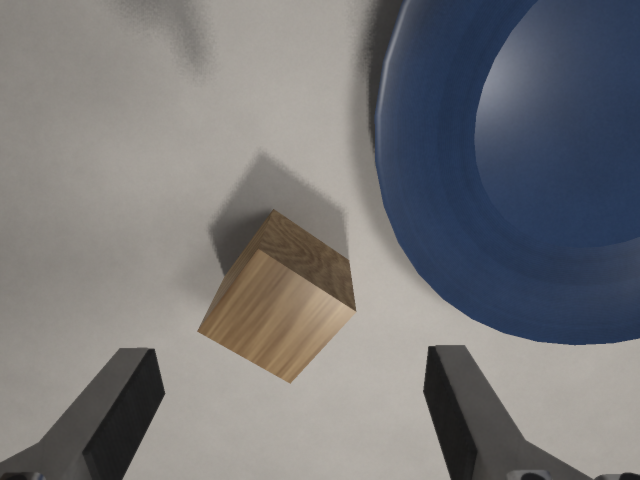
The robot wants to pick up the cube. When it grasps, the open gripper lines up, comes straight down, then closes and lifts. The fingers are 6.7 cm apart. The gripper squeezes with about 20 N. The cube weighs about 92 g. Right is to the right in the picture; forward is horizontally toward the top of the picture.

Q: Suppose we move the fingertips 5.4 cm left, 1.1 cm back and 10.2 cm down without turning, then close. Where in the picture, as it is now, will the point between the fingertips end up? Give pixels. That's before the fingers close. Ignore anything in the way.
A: (203, 245)

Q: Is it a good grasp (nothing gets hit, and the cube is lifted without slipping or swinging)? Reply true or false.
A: false

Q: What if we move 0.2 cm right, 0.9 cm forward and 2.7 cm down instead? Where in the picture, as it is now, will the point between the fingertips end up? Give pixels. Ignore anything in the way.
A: (305, 286)

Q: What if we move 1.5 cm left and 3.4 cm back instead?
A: (244, 461)

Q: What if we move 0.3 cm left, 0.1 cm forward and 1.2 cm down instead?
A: (285, 336)

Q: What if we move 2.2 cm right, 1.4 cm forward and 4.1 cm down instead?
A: (366, 252)

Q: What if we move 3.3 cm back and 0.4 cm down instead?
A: (296, 446)

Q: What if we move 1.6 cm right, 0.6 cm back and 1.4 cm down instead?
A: (352, 354)

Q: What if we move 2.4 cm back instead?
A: (294, 436)
